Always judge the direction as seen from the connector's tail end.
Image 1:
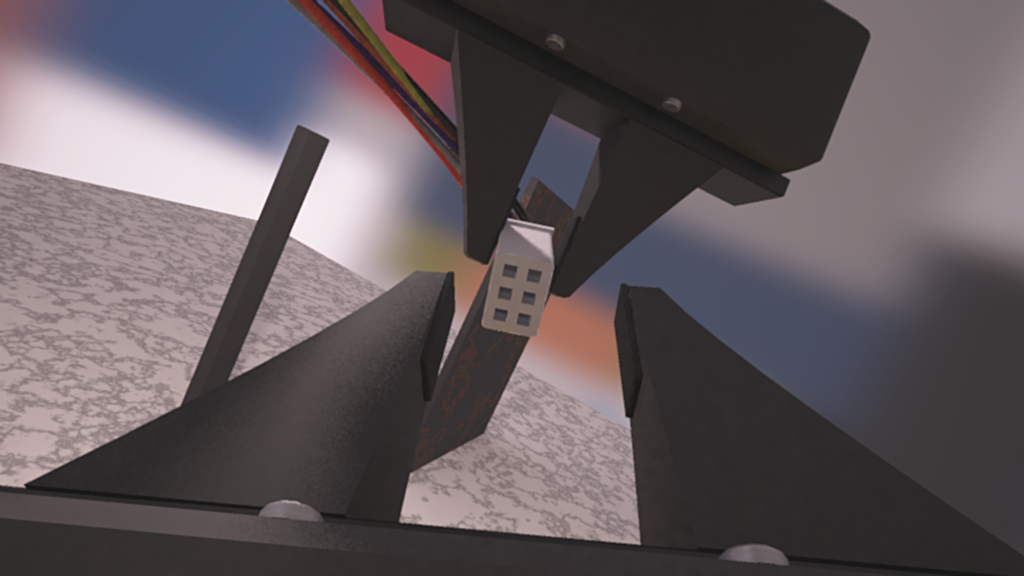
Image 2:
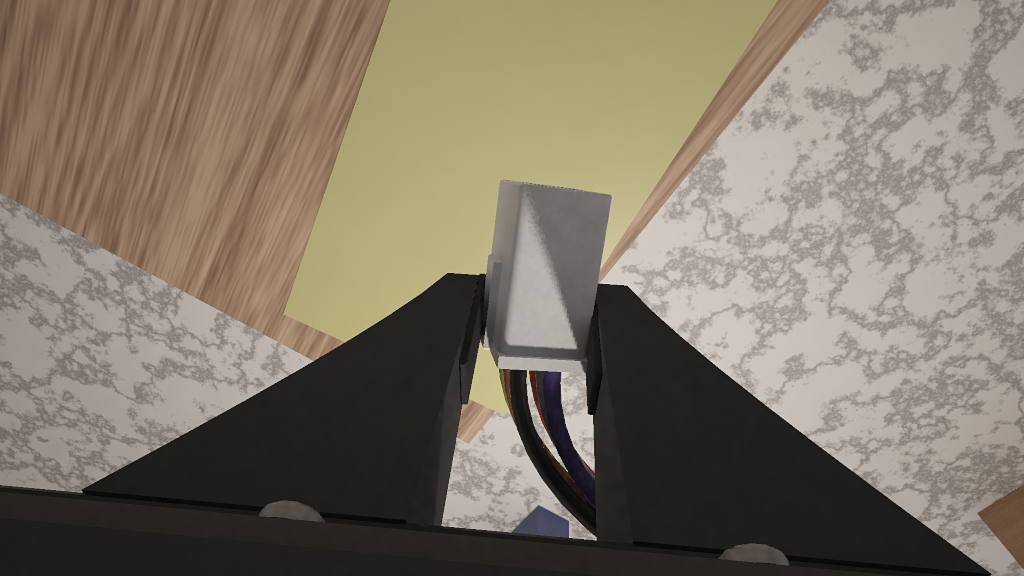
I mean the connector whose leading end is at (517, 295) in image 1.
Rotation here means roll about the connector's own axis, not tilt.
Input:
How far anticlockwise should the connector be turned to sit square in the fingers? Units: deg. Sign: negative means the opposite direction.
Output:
14
